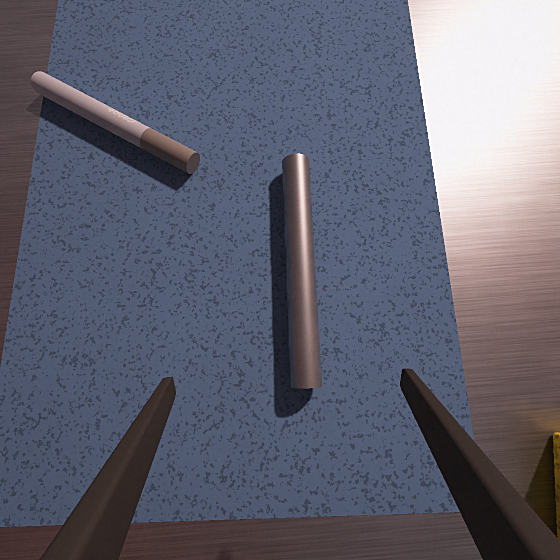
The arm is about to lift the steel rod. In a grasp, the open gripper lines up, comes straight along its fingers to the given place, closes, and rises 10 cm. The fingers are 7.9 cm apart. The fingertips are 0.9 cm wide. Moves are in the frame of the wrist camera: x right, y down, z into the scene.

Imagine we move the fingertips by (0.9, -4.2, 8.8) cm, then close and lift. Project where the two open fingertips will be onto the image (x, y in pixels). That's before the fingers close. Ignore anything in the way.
(235, 271) and (362, 266)

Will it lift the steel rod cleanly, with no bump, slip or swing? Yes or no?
No
